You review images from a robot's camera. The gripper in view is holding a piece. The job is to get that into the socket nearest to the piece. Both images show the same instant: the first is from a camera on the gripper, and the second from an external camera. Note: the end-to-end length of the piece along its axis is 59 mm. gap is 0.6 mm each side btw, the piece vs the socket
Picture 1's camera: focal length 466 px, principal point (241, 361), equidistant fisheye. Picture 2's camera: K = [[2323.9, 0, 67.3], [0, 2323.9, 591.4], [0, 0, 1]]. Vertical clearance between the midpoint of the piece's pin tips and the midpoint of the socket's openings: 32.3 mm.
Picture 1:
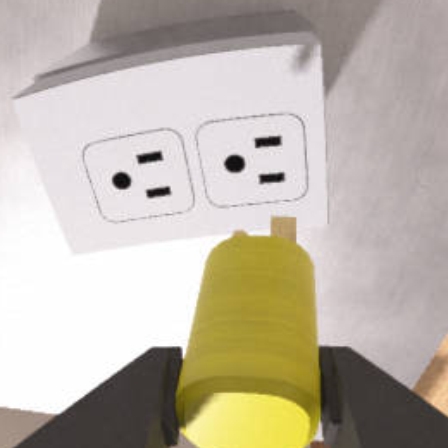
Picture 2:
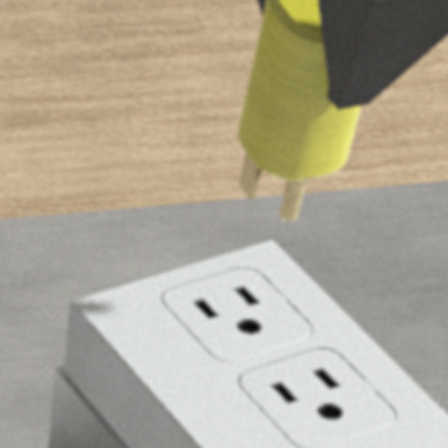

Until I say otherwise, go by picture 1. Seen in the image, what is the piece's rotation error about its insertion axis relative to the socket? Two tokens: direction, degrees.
clockwise 7.2
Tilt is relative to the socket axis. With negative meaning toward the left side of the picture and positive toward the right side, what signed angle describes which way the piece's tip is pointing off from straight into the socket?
+4.7°
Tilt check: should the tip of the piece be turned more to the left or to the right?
left
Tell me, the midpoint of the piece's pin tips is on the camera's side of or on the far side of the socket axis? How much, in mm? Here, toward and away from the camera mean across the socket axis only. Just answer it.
far side, 8.0 mm
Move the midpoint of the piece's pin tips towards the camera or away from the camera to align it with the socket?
towards
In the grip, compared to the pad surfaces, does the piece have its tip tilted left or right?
right
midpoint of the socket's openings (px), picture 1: (253, 161)
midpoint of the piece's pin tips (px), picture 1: (262, 237)
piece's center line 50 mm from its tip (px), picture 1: (250, 389)
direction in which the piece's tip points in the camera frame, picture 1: [0.08, -0.76, 0.65]
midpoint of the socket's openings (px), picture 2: (236, 313)
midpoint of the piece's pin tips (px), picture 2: (277, 201)
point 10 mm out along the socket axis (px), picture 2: (241, 282)
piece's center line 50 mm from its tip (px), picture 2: (318, 35)
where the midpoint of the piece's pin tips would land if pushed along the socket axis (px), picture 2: (261, 303)
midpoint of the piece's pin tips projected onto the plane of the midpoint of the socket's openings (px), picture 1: (258, 184)
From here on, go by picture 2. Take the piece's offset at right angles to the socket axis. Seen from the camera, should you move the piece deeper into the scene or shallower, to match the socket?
Shallower
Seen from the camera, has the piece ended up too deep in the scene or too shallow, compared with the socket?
Too deep
